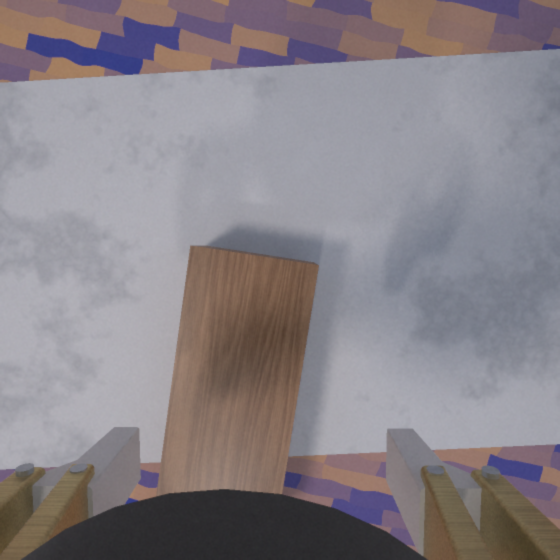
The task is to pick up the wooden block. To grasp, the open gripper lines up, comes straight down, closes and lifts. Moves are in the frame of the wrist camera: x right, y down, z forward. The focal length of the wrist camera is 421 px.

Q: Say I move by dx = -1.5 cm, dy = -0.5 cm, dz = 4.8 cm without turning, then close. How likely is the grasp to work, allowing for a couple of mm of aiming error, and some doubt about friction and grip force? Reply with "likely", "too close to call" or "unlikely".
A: too close to call

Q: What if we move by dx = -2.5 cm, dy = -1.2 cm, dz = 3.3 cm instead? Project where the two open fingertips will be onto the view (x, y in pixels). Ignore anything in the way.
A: (108, 396) and (310, 396)

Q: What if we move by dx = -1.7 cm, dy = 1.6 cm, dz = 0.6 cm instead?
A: (98, 489) and (335, 490)

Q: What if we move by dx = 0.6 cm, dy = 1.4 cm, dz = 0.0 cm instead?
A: (156, 491) and (402, 493)

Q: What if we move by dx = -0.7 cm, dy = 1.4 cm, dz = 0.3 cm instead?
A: (124, 487) and (365, 489)
